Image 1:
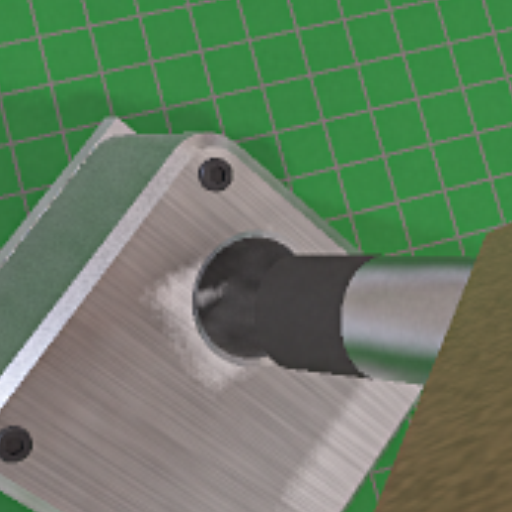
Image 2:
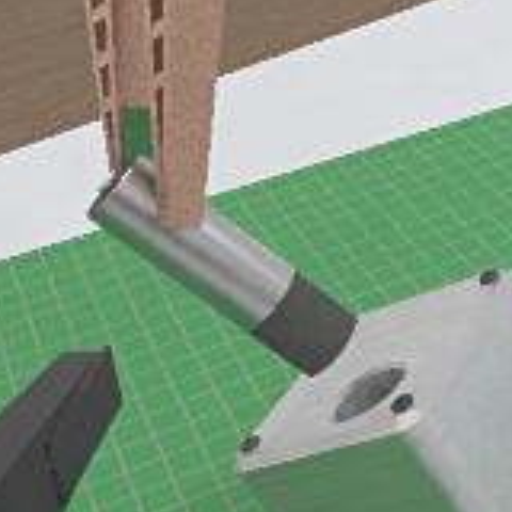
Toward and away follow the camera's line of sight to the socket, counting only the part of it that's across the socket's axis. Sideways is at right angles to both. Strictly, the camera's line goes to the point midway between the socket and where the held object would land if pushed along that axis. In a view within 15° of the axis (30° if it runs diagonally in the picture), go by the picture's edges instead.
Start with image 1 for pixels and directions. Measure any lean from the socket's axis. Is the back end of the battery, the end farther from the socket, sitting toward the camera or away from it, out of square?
Away from it
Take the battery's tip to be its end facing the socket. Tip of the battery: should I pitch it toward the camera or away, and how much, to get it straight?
Away, 15.3°
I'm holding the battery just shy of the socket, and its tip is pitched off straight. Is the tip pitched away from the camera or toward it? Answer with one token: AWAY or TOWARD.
TOWARD
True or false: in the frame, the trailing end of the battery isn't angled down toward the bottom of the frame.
True
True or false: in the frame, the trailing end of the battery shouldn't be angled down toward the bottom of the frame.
False
